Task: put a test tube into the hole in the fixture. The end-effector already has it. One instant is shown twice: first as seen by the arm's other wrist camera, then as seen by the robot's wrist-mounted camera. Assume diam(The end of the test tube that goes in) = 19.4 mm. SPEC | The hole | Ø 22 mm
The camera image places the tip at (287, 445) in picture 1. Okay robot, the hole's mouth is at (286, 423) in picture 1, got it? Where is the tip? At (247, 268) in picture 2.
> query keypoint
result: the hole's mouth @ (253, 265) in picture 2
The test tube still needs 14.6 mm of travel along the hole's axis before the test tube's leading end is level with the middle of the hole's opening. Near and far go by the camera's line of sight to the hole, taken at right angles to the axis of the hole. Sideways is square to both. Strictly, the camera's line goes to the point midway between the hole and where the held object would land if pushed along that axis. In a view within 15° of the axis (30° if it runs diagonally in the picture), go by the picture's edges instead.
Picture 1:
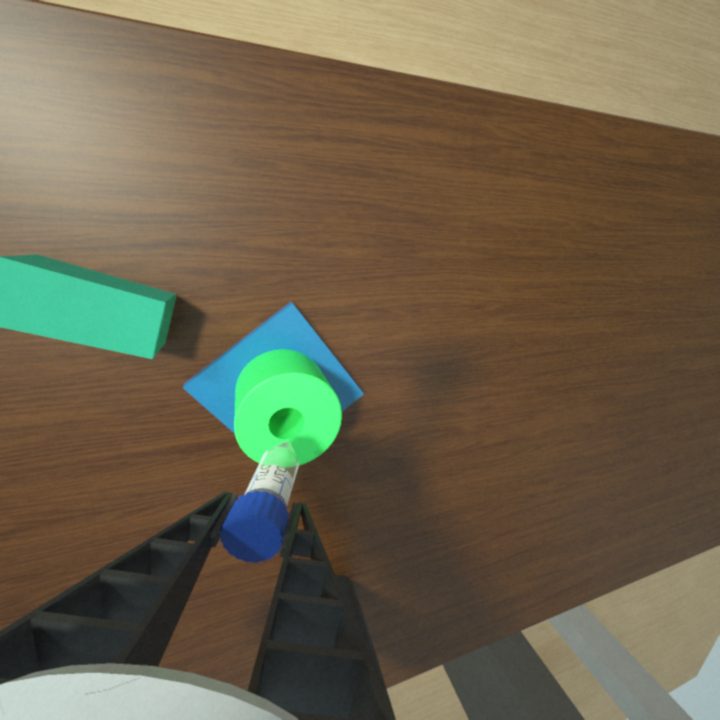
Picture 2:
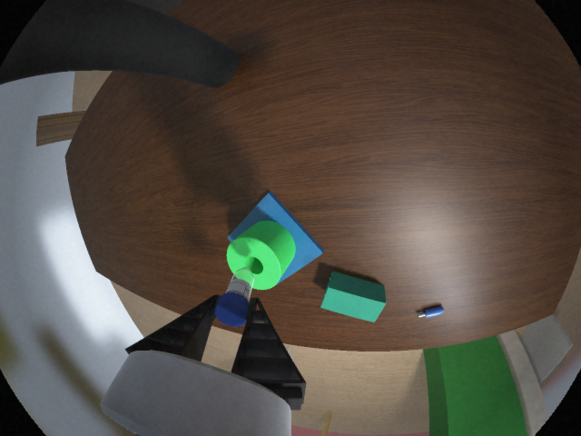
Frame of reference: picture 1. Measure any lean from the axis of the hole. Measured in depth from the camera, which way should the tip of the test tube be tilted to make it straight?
Toward the camera

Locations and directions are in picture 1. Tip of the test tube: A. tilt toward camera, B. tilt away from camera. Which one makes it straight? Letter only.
A

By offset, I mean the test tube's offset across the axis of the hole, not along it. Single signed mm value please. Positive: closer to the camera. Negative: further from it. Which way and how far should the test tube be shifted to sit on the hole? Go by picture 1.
5.4

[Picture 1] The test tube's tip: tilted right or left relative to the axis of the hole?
Right
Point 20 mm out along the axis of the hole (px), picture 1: (291, 440)
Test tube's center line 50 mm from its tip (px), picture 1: (263, 507)
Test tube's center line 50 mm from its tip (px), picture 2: (235, 301)
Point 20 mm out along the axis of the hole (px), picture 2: (244, 275)
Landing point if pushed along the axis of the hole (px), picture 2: (254, 260)
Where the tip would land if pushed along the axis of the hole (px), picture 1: (284, 432)
